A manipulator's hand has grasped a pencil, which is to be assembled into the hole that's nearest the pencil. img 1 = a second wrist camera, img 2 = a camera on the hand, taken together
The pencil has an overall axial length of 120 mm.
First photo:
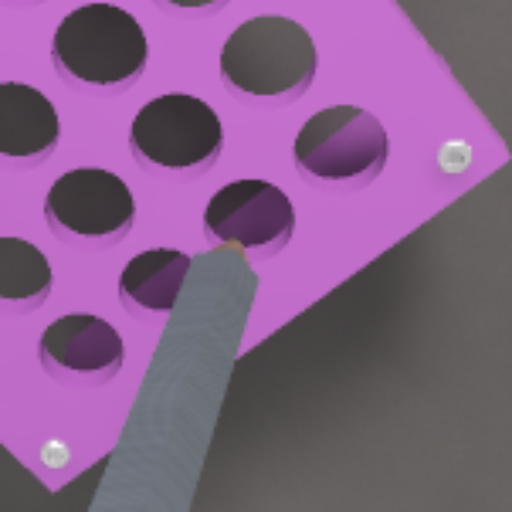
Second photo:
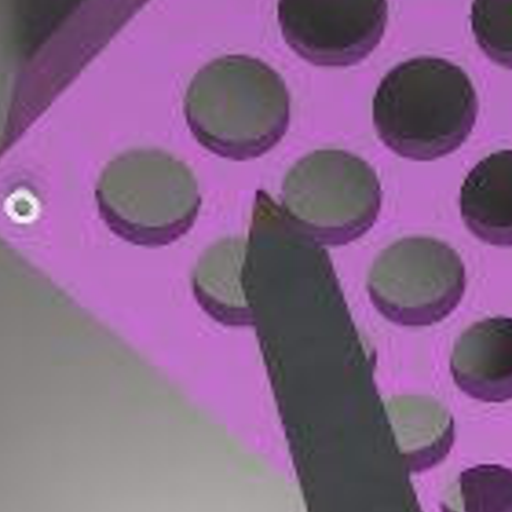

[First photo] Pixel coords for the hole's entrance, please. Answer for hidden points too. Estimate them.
[248, 222]
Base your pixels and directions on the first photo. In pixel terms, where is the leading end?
[236, 239]
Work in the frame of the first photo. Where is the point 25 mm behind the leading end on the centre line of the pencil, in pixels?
[210, 310]
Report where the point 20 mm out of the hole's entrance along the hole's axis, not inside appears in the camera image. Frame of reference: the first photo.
[250, 284]
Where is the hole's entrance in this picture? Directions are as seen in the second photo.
[237, 108]
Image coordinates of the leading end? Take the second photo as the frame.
[260, 192]
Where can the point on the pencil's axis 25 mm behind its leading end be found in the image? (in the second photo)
[297, 305]
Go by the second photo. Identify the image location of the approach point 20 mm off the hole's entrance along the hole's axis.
[239, 177]
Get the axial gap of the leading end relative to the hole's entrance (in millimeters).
15.1
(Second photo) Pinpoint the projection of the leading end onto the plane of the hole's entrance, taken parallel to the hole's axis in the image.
[257, 140]
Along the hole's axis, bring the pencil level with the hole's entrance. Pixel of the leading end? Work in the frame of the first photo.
[235, 194]
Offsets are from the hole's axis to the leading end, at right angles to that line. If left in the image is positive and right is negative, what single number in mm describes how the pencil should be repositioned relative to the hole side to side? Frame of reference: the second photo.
+2.2 mm
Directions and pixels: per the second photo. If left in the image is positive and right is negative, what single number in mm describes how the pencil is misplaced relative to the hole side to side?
-2.2 mm
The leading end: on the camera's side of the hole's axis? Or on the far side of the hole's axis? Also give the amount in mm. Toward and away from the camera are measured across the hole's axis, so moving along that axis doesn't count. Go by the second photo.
4.0 mm to the far side
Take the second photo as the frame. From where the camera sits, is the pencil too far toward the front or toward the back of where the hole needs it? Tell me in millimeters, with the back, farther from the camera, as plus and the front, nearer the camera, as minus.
+4.0 mm
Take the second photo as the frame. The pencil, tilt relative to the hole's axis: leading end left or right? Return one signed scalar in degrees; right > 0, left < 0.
-8
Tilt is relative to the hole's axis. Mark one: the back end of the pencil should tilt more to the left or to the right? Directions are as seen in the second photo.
left
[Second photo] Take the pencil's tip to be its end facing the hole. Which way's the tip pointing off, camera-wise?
Toward the camera.
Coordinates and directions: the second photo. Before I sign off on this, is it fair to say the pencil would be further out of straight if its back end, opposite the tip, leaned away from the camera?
Yes
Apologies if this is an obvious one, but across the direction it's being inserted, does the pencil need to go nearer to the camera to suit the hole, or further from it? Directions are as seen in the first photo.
further
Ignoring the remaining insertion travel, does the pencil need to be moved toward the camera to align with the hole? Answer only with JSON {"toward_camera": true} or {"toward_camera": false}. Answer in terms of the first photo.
{"toward_camera": false}
